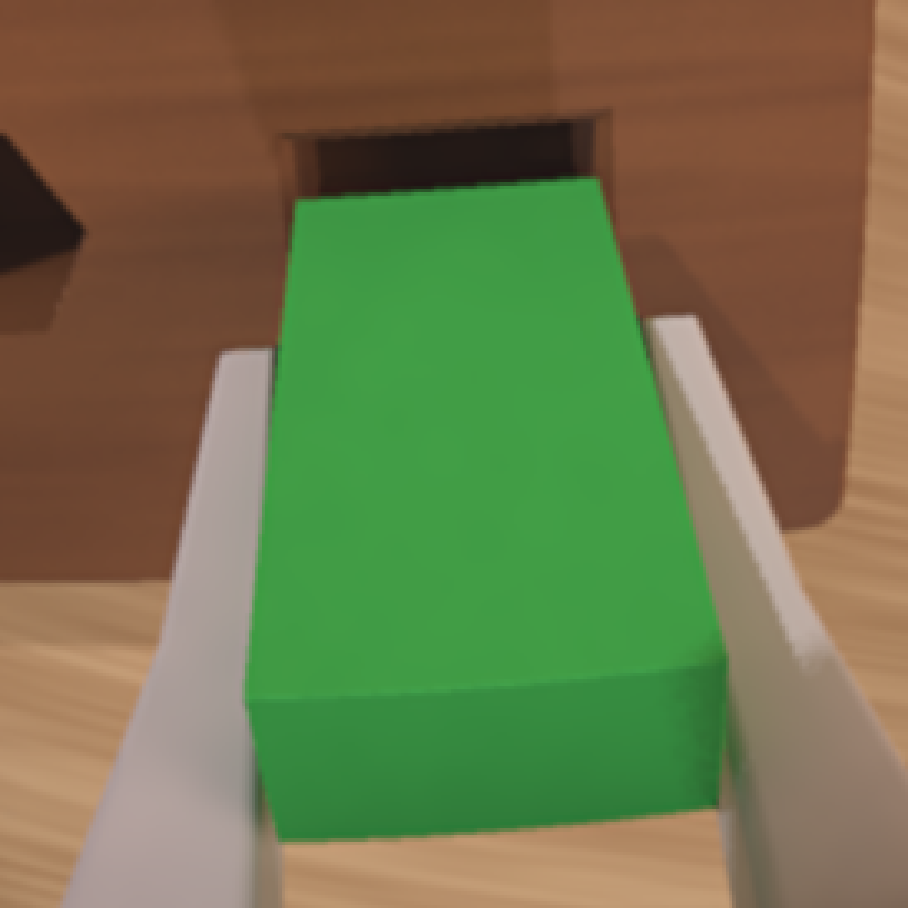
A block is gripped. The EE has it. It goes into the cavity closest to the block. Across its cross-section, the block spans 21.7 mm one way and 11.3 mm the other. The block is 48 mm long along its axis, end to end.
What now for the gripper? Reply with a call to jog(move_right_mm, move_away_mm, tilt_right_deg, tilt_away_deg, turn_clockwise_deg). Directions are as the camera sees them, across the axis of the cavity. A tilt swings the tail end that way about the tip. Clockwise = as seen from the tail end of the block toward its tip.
jog(0.1, -0.2, 0, 0, 0)
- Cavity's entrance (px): (449, 211)
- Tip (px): (452, 257)
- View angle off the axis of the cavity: 28 degrees
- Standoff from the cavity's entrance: 7 mm
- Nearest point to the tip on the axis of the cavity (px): (453, 254)
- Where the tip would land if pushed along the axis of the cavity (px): (448, 213)
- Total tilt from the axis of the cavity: 0 degrees
